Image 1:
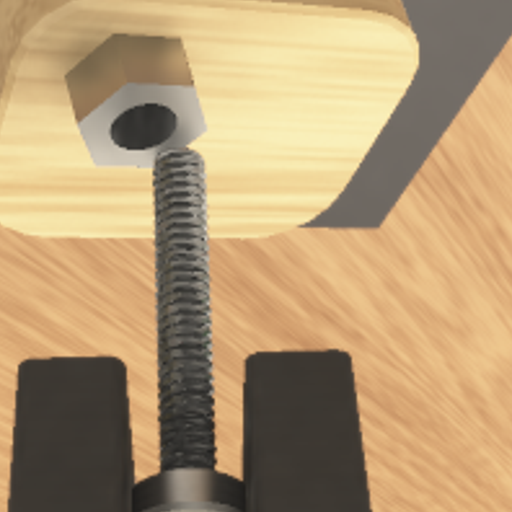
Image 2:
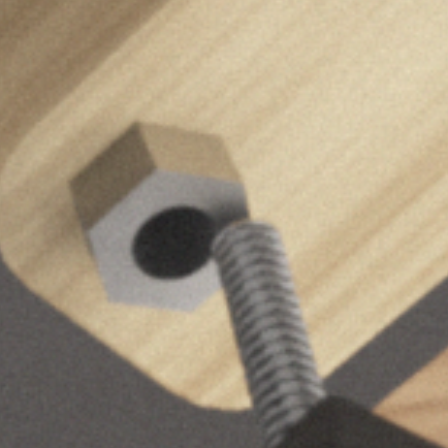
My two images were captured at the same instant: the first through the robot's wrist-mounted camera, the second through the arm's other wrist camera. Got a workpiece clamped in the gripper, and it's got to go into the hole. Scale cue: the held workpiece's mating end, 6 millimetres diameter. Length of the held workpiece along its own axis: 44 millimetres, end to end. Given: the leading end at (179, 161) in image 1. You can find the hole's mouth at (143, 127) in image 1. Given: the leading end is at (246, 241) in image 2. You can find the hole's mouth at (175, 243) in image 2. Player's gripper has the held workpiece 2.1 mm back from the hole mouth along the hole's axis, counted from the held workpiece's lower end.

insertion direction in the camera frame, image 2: [-0.33, -0.72, 0.61]

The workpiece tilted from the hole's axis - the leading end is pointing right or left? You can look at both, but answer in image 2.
right

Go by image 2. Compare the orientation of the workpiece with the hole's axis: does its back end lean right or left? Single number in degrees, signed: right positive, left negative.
-8
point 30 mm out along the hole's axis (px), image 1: (208, 362)
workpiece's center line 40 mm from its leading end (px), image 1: (189, 493)

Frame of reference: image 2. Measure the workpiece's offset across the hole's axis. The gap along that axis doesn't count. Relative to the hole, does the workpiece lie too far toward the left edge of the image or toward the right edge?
It lies too far toward the right edge.

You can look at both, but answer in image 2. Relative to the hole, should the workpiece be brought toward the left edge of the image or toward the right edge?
It should be brought toward the left edge.
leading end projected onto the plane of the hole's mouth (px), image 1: (174, 146)
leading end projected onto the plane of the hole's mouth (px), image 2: (238, 226)
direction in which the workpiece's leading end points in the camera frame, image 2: [-0.23, -0.85, 0.48]
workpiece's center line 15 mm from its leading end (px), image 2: (284, 385)

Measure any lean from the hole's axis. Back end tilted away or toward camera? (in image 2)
away

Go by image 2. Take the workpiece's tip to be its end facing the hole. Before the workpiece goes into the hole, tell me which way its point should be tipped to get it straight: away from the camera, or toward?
Away

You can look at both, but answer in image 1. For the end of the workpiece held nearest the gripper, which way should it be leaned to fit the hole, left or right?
right

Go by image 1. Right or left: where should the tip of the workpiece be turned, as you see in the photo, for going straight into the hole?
left
